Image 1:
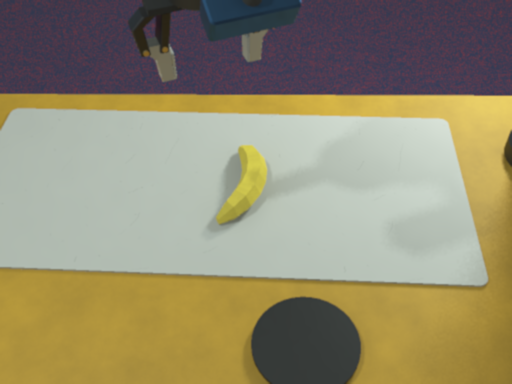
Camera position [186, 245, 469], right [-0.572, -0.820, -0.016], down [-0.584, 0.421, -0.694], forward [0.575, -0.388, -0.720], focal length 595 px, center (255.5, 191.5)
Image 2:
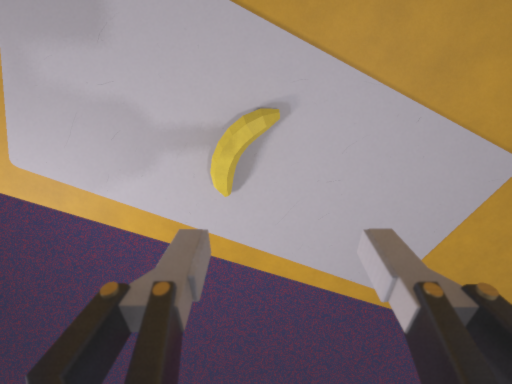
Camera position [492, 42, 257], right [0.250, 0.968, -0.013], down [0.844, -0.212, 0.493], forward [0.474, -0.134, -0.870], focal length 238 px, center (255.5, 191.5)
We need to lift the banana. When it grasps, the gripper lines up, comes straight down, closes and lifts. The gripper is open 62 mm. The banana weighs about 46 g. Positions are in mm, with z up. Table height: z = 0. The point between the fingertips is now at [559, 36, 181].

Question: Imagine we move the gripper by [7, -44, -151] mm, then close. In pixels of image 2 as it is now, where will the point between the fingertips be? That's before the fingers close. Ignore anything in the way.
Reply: [228, 153]

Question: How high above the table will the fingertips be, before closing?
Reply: 30 mm

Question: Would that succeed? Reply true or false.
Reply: false

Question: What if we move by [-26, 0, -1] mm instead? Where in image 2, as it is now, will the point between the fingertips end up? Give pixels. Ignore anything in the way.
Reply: [270, 186]

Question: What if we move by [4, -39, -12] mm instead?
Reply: [205, 244]

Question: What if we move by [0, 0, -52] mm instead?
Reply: [276, 183]

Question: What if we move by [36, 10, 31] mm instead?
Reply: [336, 366]

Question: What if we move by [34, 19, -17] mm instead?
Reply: [328, 260]

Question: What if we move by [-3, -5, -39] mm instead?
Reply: [267, 191]

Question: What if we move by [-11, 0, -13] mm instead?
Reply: [276, 201]
